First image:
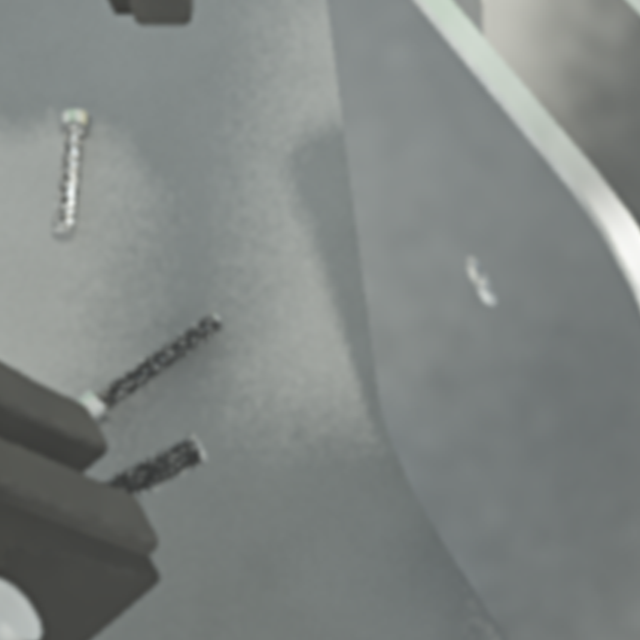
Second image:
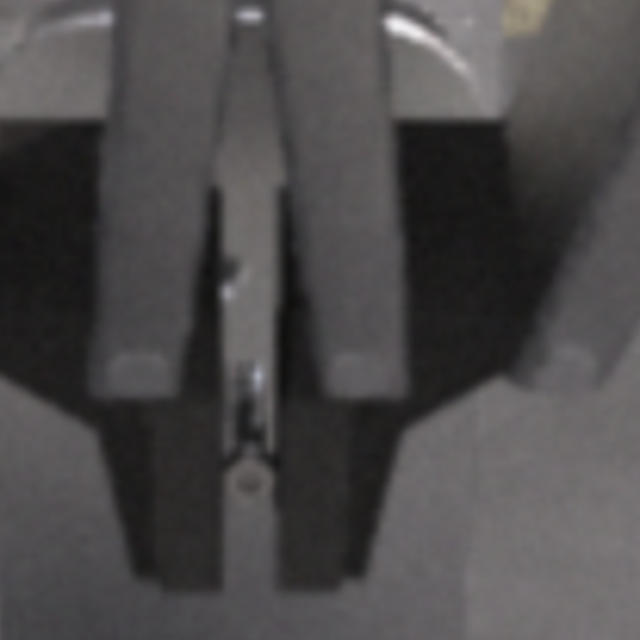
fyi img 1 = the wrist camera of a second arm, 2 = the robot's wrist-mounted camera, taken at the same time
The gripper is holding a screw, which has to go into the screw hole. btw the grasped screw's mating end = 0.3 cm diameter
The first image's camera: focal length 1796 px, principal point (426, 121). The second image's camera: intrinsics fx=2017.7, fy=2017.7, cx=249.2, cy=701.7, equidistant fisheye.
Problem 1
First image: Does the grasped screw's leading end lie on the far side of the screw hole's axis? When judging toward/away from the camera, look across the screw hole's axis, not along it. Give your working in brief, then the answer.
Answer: The first image: tip at (199, 448), screw hole at (481, 281)
The second image: tip at (249, 372), screw hole at (223, 274)
Let g be the gap along the axis, d the offset away from the first image's camera, and s the offset downward in the first image
s ≈ 1.7 mm
In the first image it looks 27.3 mm out along the axis: 0.96 g + 0.28 d = 27.3
In the second image it looks 9.3 mm out along the axis: 0.37 g + 0.81 d + 0.45 s = 9.3
Solving: g = 29.3 mm, d = -2.8 mm
Answer: no
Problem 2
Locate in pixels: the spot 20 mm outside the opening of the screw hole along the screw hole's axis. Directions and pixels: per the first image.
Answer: (284, 382)
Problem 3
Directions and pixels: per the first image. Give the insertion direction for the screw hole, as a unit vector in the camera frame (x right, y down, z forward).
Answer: [0.86, -0.41, 0.29]
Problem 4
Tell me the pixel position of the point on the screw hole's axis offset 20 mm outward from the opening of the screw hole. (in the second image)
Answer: (220, 348)
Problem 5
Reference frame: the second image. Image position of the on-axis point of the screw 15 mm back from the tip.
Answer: (249, 441)
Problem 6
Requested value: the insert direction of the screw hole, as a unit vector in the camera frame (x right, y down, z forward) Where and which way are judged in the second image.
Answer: [0.00, -0.56, 0.83]
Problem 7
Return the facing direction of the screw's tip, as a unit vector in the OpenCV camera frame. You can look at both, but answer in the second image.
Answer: [0.00, -0.56, 0.83]
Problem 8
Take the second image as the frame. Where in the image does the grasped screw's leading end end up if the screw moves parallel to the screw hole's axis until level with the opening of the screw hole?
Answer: (249, 261)
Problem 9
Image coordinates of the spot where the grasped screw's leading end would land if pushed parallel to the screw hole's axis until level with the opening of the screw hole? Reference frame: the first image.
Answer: (497, 293)
